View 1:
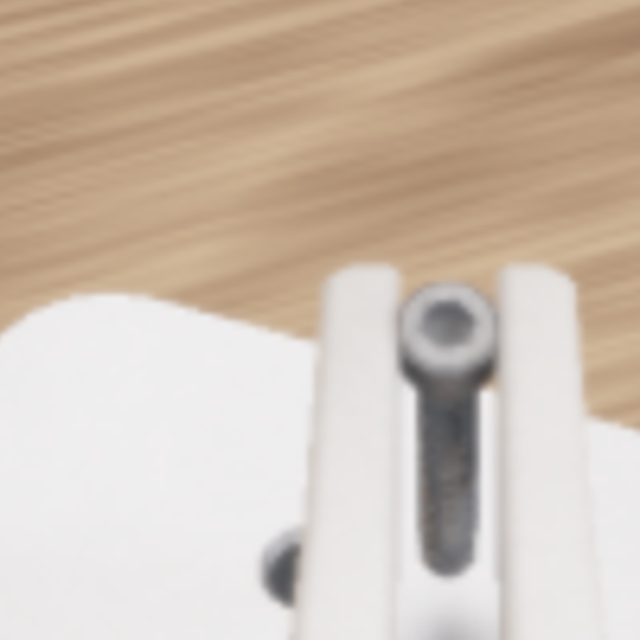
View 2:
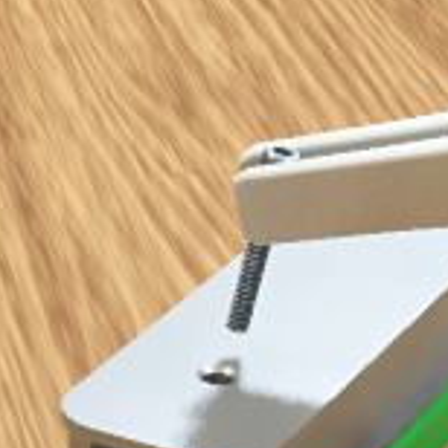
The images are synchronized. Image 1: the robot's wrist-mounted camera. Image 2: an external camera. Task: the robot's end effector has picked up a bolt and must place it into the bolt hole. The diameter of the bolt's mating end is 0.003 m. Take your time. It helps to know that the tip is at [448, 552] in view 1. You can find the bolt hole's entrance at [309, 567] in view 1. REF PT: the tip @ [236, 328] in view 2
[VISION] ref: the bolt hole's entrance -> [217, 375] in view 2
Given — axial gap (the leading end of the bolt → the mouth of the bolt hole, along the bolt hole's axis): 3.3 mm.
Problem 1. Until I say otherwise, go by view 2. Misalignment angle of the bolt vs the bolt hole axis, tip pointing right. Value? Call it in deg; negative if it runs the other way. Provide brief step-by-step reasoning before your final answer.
Tip at [236, 328]
20 mm back along its center line: [275, 181]
If it were straight, that would be at [247, 176]
The difference has a component of 28.5 px right
At about 8.43 px/mm, that's 28.5 / 8.43 = 3.4 mm
Its top leans asin(3.4 / 20) = 10° that way, so its tip points left
Answer: -10
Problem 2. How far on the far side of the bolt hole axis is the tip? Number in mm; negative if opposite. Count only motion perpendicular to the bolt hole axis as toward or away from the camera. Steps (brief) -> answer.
View 2: tip at [236, 328], bolt hole at [217, 375]
View 1: tip at [448, 552], bolt hole at [309, 567]
Let g be the gap along the axis, d the offset away from view 2's camera, and s the offset to the right in view 2
s ≈ 1.9 mm
In view 2 it looks 5.9 mm out along the axis: 0.9 g + 0.44 d = 5.9
In view 1 it looks 6.8 mm across the axis (right is positive): 1.0 d + 0.03 s = 6.8
Solving: g = 3.3 mm, d = 6.7 mm
Answer: 6.7
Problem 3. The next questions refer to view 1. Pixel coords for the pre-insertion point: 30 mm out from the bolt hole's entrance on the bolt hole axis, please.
[292, 184]
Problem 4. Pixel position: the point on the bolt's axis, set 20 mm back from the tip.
[448, 365]
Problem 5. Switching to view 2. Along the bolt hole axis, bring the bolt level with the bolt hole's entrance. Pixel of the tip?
[235, 352]
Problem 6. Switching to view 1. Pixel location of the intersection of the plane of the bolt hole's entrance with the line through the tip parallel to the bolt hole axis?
[447, 590]
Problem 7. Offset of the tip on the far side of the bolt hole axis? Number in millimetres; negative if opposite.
-1.5
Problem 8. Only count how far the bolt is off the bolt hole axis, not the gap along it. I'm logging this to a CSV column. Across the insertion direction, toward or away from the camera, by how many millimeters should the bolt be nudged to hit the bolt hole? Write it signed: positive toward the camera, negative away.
-1.5
